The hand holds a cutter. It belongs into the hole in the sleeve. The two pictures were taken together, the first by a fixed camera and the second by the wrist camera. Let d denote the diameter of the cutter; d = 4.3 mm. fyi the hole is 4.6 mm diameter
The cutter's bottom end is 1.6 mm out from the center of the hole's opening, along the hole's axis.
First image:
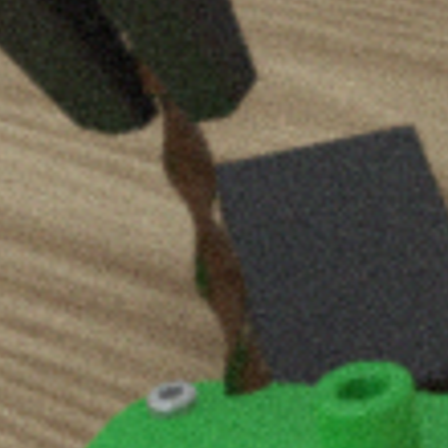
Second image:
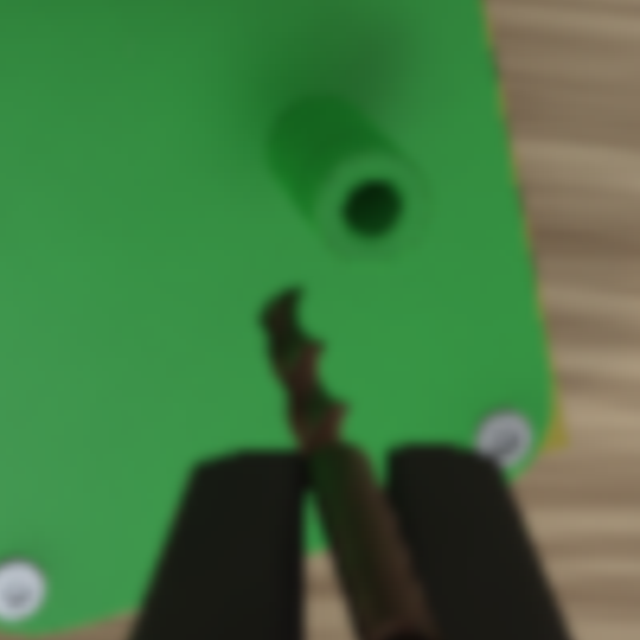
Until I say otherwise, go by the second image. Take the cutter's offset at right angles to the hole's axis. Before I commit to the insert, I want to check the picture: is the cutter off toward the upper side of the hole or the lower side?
It's off toward the lower side in the picture.
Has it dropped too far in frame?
Yes
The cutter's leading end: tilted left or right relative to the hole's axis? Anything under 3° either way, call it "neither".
Right
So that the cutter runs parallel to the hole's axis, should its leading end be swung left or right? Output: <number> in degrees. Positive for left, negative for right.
+6
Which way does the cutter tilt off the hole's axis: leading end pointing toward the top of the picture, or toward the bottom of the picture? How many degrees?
0°
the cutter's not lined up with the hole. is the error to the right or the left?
to the left
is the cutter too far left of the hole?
yes
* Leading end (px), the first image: (249, 389)
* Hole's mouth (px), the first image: (361, 385)
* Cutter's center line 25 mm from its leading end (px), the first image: (178, 129)
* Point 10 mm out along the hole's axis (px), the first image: (345, 284)
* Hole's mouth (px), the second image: (374, 210)
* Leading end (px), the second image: (281, 305)
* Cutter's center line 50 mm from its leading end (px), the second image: (396, 636)
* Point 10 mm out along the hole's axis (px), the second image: (412, 253)
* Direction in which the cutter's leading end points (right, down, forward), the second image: [-0.16, -0.20, 0.97]
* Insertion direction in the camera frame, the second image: [-0.27, -0.19, 0.95]
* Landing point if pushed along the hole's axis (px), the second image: (276, 298)
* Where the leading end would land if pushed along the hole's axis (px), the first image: (251, 405)
